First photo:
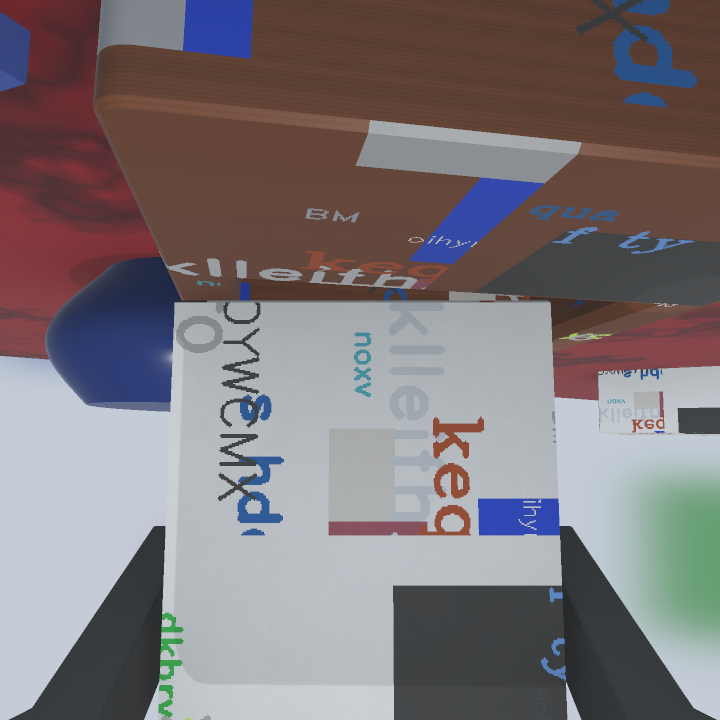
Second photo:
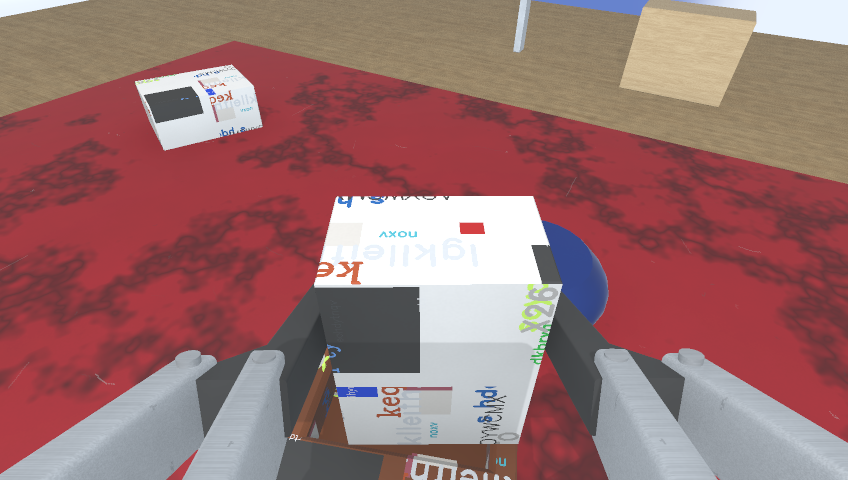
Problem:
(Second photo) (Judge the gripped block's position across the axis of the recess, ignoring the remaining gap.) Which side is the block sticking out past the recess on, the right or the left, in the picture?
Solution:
right

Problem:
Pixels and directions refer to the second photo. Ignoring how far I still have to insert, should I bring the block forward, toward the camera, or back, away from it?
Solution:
I should bring it back.

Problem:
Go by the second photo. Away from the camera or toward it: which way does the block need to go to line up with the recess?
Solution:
away

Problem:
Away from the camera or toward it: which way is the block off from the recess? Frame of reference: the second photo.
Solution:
toward

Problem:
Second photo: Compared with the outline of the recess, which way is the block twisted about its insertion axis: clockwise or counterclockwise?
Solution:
It's twisted counterclockwise.
